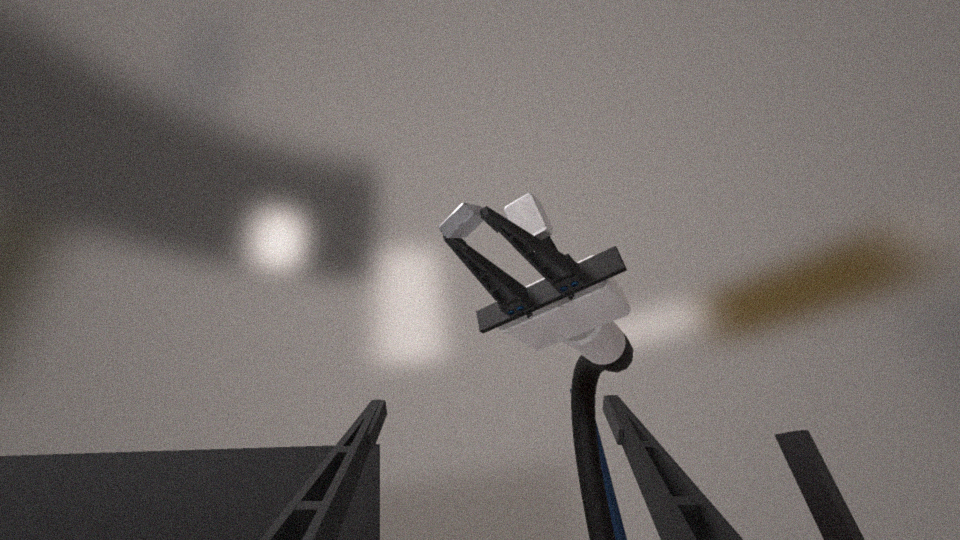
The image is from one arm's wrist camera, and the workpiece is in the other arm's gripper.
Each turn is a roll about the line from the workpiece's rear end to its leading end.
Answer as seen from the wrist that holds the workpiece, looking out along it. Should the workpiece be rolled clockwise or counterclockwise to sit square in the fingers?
counterclockwise
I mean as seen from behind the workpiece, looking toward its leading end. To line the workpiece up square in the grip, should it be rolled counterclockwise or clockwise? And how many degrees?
counterclockwise, 14.3 deg
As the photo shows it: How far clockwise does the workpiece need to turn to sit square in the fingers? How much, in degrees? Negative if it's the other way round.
14.3
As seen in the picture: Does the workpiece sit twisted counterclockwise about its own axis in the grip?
yes
